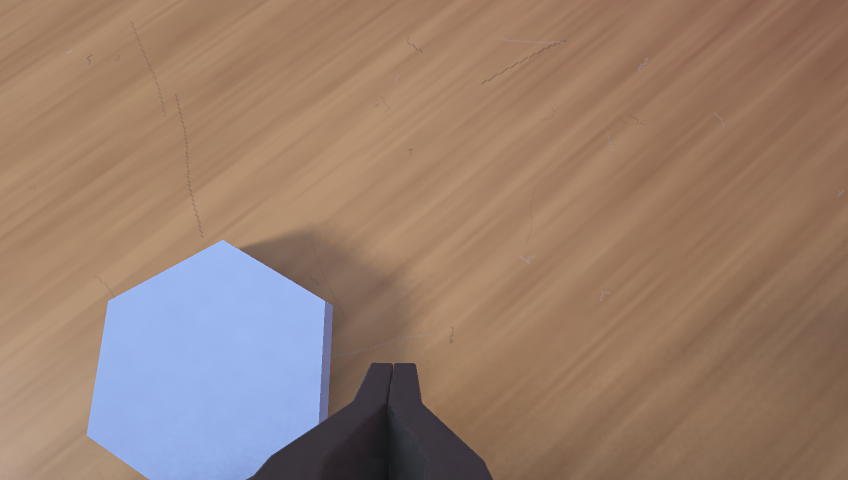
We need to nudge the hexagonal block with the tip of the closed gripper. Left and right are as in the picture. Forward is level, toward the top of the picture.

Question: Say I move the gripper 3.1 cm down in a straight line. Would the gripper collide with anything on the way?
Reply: No.
